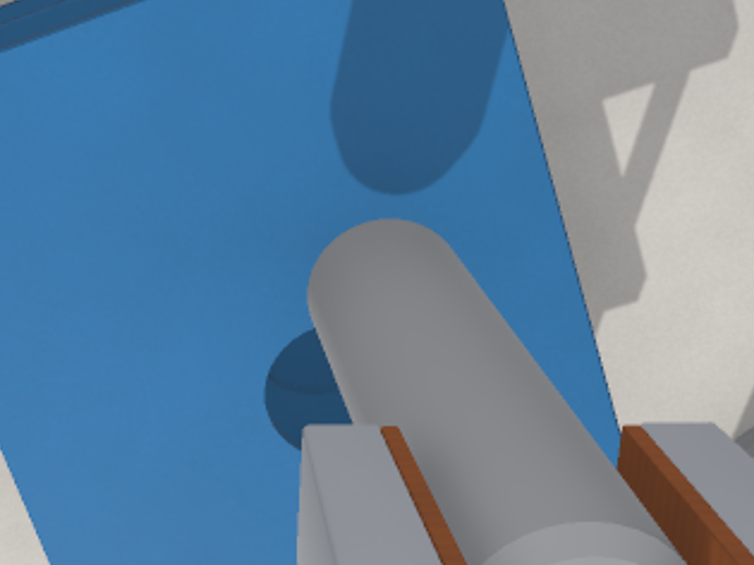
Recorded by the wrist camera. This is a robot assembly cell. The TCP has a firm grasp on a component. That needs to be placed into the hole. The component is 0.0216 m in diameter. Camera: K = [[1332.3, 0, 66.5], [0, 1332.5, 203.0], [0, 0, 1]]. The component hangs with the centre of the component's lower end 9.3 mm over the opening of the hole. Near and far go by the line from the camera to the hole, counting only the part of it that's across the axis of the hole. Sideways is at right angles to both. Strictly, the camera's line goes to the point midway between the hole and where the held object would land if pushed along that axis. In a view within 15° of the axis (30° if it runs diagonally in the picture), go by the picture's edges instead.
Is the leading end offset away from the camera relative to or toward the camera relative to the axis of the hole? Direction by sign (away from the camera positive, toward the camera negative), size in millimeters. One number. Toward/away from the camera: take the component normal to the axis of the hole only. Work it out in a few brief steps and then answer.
Leading end at [382, 286], hole at [339, 392]
Gap along the axis ≈ 9.3 mm
Pushed straight in, it lands at [369, 263]
Its miss has a component of 106.1 px toward the camera
Scale that way ≈ 6.09 px/mm
Offset = 106.1 / 6.09 = 17.4 mm
Final answer: -17.4
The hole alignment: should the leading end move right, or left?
left
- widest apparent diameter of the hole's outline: 151 px
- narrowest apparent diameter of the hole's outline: 134 px
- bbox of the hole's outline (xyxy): [264, 323, 414, 458]
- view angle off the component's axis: 25 degrees
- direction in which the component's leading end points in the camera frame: [0.02, -0.31, 0.95]
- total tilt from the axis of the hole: 0 degrees
